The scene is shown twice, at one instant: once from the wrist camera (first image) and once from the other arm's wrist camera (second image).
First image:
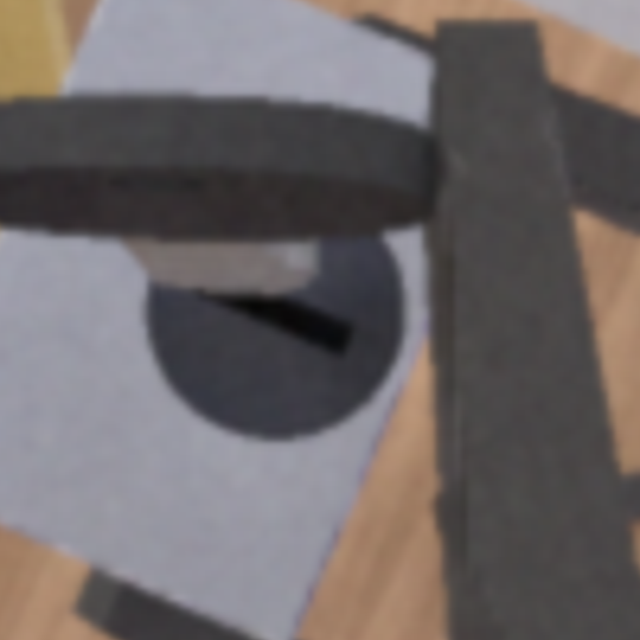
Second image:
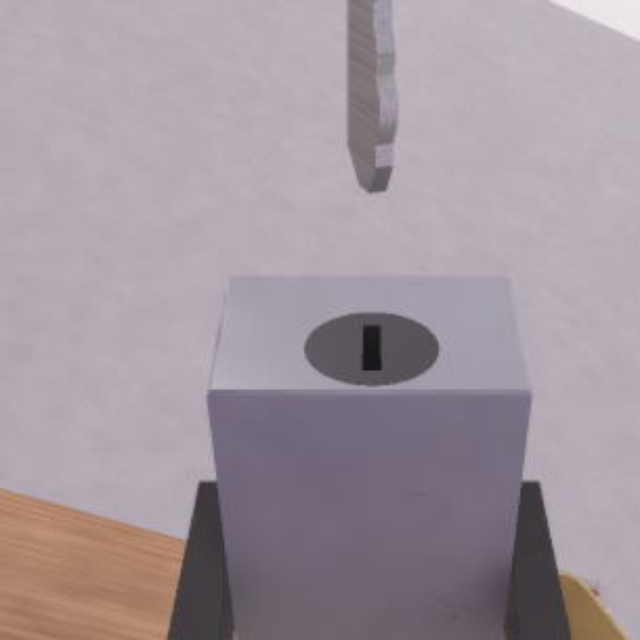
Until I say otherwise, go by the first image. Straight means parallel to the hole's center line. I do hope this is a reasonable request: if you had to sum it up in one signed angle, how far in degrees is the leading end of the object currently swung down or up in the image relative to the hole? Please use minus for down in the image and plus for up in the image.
-2.7°
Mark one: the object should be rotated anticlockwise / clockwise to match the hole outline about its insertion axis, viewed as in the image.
clockwise
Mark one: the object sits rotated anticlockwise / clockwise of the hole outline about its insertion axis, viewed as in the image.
anticlockwise
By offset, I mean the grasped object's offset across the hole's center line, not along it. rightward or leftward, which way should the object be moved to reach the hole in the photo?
rightward
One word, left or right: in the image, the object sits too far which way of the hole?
left
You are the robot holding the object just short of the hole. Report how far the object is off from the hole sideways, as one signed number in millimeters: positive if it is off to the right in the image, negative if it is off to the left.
-1.2 mm
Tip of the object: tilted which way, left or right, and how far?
4.9° to the right
